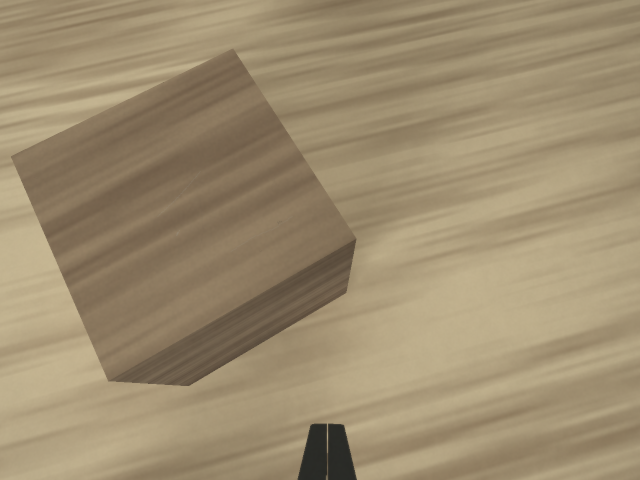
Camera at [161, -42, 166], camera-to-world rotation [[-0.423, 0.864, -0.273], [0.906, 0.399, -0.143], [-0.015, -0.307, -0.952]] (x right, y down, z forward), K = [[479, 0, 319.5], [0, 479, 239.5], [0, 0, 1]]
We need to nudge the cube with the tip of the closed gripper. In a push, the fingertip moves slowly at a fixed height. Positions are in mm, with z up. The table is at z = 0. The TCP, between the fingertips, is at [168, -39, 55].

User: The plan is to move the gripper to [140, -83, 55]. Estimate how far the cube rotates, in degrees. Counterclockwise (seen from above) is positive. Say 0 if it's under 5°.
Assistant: 0

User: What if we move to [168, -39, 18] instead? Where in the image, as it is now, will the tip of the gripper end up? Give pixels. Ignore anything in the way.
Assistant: [327, 421]

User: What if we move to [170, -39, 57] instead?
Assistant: [322, 442]

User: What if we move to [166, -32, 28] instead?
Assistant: [351, 429]

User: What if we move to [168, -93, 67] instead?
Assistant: [91, 316]

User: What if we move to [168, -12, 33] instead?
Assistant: [421, 472]

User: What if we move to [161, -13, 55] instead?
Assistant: [449, 452]

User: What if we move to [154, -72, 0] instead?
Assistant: [255, 335]
